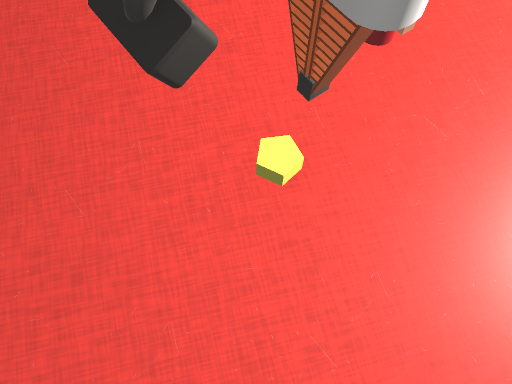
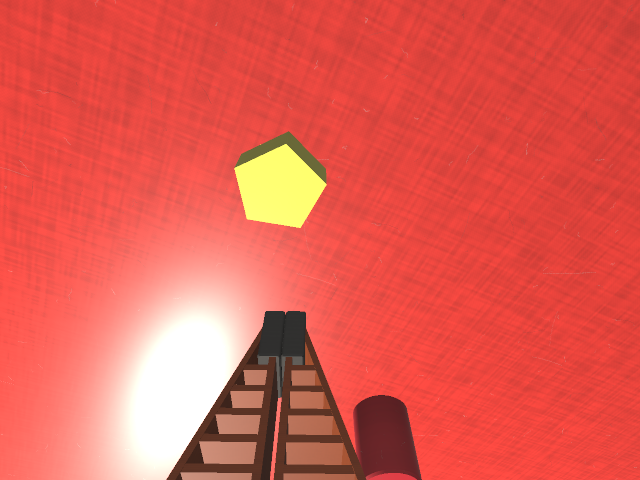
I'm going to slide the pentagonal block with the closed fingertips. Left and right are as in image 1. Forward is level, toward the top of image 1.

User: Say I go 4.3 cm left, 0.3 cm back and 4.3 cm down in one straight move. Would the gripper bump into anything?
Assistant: No
